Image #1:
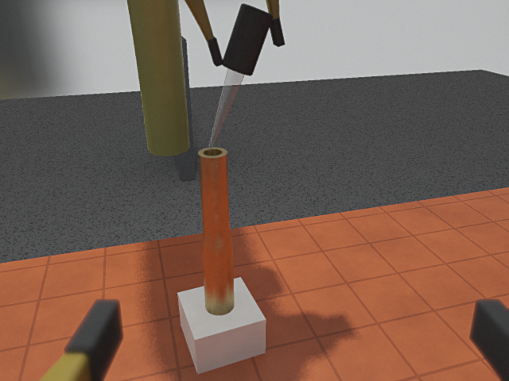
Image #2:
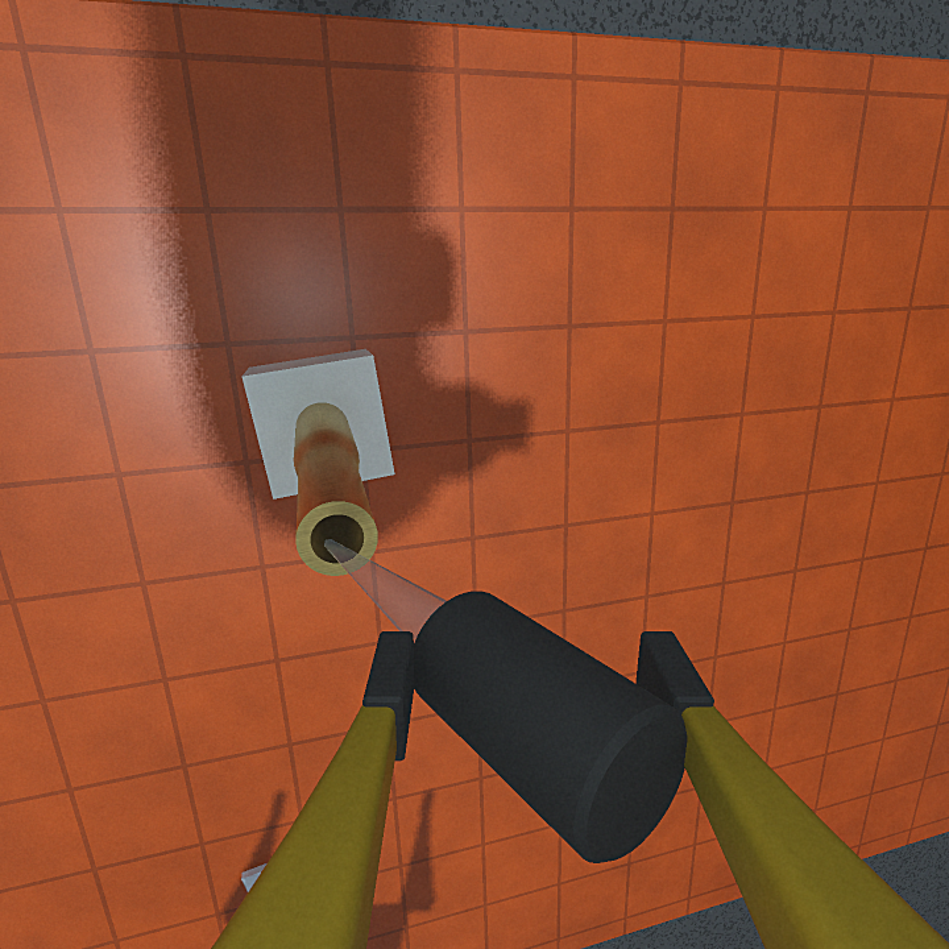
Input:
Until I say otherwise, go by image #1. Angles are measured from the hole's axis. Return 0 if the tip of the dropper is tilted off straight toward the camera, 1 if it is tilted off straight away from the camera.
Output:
0

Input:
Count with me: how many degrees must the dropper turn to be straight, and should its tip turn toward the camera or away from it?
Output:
3.5 degrees, away from the camera.

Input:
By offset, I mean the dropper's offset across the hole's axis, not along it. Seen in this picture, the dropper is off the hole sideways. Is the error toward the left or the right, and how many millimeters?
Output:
Toward the left, 2.1 mm

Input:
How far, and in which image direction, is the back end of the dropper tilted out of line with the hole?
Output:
20.8° to the right

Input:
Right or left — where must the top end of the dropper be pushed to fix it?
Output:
It must be pushed to the left.

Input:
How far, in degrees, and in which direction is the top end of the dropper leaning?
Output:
20.8° to the right
